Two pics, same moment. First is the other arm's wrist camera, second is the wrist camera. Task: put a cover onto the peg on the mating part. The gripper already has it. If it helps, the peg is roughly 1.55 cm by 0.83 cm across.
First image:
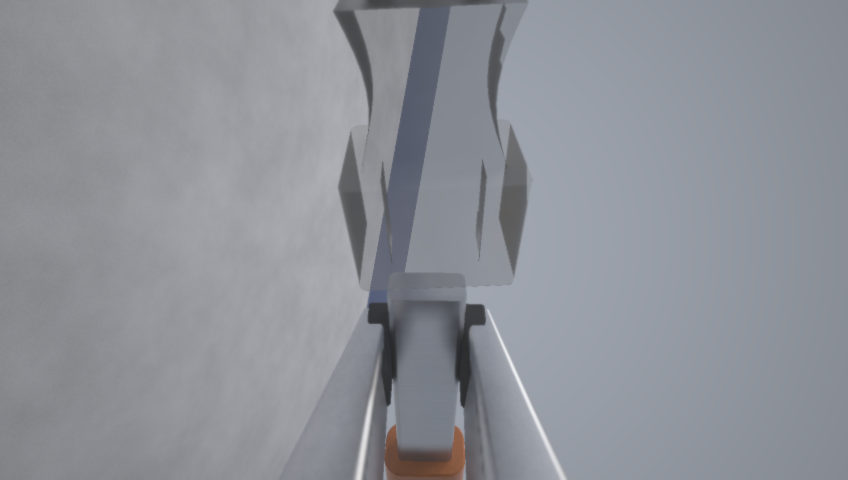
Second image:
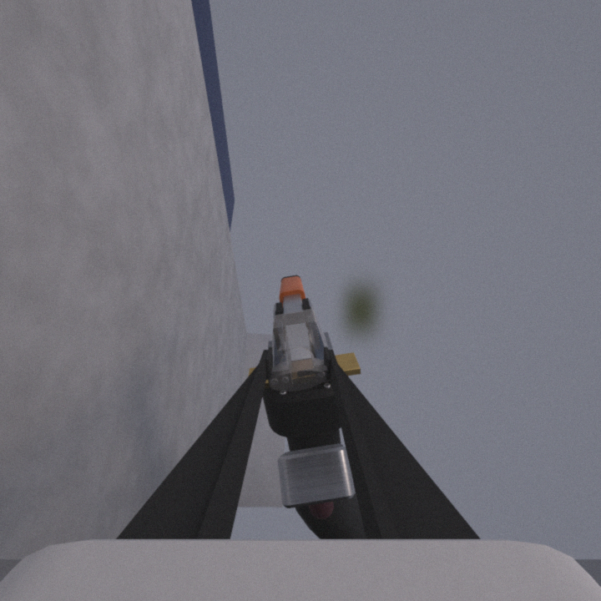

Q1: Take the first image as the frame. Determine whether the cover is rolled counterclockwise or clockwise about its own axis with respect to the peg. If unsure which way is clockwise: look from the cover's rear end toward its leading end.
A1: Counterclockwise

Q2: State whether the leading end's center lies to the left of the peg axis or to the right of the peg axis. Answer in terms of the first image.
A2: Right

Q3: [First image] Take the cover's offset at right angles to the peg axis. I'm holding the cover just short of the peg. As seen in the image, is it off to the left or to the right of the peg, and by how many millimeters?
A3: To the right, 1 mm

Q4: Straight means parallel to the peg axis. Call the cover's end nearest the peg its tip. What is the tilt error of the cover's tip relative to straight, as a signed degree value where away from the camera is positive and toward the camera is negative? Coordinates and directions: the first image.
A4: +8°

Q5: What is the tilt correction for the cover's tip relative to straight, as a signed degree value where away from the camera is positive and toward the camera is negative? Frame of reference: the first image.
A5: -8°

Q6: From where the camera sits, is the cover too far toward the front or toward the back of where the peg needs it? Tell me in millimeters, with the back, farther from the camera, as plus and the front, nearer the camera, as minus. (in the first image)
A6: -1 mm

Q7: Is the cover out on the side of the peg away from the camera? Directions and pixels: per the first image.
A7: No

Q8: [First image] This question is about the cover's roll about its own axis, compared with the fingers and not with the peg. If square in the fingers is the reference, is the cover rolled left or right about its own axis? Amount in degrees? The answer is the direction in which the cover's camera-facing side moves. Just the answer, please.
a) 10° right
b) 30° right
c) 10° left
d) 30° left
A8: a

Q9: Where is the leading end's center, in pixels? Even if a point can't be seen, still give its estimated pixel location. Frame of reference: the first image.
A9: [434, 249]

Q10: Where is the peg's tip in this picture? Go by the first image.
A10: [427, 285]

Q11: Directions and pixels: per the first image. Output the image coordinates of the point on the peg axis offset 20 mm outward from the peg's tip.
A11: [428, 198]

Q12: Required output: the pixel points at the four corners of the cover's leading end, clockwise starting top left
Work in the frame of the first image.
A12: [367, 219], [497, 214], [515, 285], [359, 292]

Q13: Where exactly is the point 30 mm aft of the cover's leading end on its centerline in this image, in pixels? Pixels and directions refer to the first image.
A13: [431, 86]

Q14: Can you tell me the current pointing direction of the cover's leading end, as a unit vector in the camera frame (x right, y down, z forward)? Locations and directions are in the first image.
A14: [0.03, 0.73, 0.69]

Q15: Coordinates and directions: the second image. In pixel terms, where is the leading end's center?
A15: [296, 324]

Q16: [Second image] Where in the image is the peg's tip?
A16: [293, 318]

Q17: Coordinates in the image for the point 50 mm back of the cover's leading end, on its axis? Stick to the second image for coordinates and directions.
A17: [297, 366]

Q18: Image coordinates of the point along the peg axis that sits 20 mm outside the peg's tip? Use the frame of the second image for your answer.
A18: [294, 327]

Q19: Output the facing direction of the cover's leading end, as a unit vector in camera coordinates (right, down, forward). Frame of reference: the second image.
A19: [-0.02, -0.37, 0.93]

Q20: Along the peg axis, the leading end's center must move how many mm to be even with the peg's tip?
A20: 10 mm

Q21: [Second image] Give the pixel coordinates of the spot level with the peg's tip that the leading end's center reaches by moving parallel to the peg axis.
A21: [296, 320]

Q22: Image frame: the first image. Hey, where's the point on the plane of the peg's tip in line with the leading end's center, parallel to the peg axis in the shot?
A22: [433, 290]
